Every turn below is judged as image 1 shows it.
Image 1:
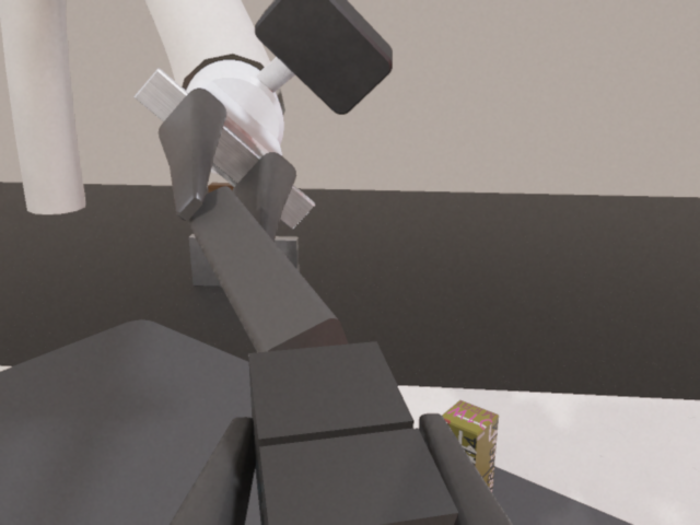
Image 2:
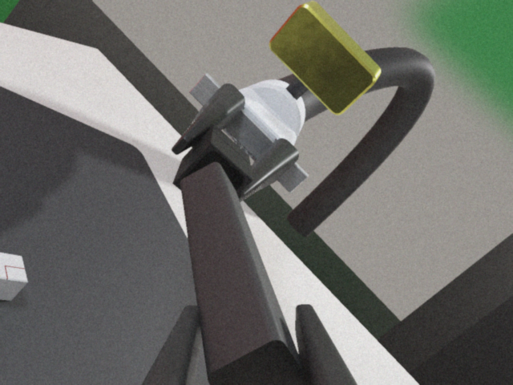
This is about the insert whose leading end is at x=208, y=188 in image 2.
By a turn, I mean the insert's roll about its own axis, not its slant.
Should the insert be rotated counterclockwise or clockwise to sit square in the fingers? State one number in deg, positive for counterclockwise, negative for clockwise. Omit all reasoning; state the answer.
+26
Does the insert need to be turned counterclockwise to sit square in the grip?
yes
